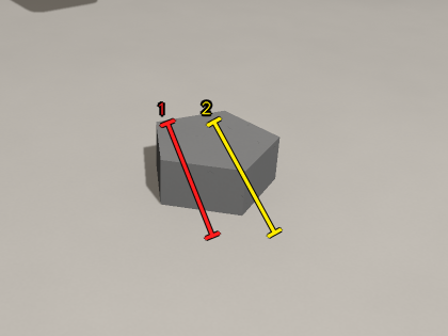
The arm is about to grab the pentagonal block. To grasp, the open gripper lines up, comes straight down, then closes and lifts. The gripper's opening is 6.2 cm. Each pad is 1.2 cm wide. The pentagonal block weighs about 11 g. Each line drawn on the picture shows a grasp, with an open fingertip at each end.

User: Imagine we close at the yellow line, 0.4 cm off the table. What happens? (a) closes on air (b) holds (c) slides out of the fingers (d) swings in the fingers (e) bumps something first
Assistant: b
